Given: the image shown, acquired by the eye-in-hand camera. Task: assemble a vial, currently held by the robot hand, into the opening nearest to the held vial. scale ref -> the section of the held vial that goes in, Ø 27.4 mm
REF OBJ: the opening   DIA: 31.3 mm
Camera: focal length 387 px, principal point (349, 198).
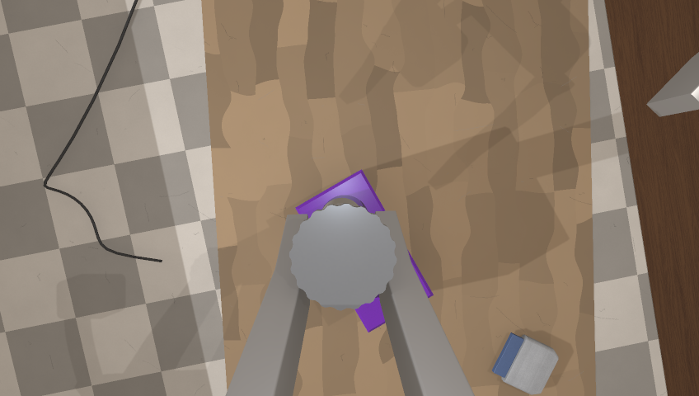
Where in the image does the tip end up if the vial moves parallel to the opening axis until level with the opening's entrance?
(341, 219)

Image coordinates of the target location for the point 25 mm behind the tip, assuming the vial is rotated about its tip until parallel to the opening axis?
(341, 224)

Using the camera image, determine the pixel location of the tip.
(341, 219)

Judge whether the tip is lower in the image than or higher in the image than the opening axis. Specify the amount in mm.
0.4 mm higher

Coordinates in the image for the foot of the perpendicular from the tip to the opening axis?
(344, 220)

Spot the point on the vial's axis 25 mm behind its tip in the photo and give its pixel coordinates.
(341, 224)

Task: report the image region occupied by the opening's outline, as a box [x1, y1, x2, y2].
[320, 195, 369, 244]

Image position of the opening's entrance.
(344, 219)

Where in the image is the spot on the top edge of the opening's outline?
(344, 195)

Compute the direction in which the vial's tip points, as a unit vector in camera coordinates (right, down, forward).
[-0.02, -0.05, 1.00]

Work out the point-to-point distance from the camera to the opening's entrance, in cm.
24.5 cm

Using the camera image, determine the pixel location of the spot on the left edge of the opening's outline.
(319, 219)

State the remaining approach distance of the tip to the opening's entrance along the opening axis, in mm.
Unclear when looking along the axis: probably 0 to 17 mm. A side view would settle it.
